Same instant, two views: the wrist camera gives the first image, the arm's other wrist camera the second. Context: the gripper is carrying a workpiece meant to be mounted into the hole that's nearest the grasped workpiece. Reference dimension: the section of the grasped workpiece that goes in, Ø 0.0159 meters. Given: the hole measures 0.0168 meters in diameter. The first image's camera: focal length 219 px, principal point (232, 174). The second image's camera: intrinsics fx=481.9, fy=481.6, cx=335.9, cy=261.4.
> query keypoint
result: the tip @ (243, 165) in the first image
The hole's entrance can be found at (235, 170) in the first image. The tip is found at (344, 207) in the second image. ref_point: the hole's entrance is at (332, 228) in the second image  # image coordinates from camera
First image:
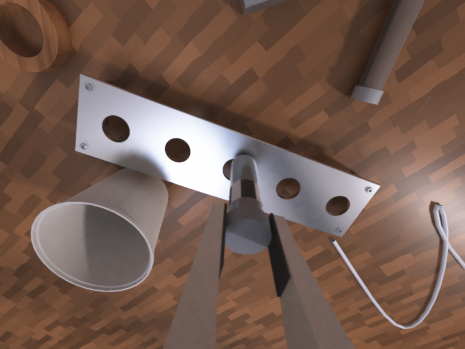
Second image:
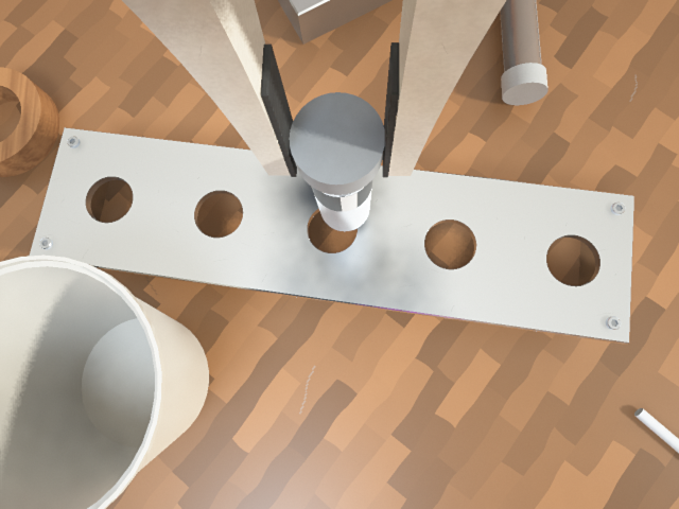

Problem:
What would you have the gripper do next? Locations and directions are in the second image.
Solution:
Tilt the workpiece's tail end 5° away from the camera, pivoting on its tip. Move the workpiece 5.2 mm left and 5.2 mm towards the camera. Then push it straight in.
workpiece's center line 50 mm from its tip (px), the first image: (246, 219)
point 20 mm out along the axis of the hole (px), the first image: (234, 184)
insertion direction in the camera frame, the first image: [0.02, -0.43, 0.90]
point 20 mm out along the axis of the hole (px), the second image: (328, 210)
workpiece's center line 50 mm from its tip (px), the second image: (339, 156)
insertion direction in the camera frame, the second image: [0.05, 0.20, 0.98]
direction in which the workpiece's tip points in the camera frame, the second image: [0.04, 0.12, 0.99]
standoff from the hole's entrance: 3.5 mm
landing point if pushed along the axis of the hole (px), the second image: (345, 211)
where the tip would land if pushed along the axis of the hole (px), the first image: (243, 163)
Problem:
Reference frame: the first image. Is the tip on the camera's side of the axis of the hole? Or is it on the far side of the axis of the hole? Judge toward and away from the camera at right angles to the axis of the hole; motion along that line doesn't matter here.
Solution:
camera's side
